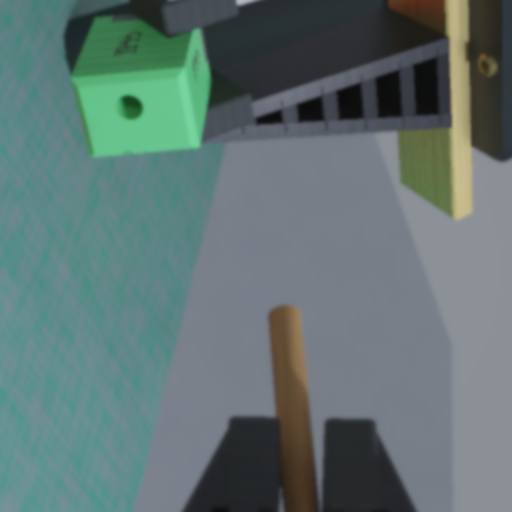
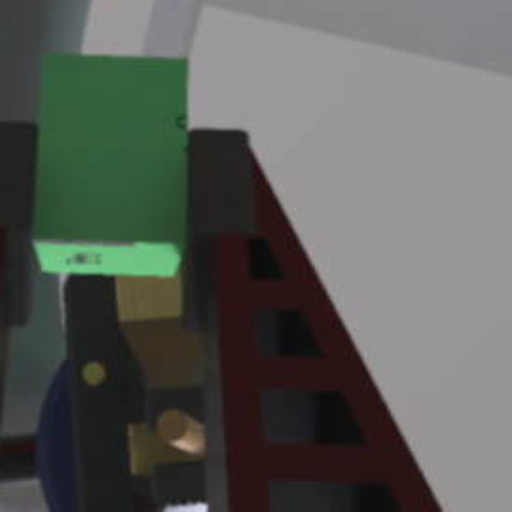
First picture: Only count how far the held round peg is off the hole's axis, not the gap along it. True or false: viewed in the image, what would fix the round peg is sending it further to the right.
False
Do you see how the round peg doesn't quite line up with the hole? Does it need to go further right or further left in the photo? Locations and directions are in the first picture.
It needs to go further left.
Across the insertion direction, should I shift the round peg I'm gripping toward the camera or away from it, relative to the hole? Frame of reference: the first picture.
I should shift it toward the camera.
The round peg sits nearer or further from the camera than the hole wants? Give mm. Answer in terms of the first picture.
Further, 4.1 mm.
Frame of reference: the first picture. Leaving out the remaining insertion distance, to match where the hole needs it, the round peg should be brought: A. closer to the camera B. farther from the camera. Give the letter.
A
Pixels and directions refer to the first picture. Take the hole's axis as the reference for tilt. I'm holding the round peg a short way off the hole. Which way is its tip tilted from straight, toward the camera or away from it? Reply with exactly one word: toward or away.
toward
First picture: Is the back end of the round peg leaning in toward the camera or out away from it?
away
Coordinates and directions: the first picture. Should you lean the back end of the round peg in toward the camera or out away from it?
toward
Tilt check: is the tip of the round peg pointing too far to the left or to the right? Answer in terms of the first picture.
left
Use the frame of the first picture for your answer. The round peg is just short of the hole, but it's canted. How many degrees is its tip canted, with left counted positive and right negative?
+8°
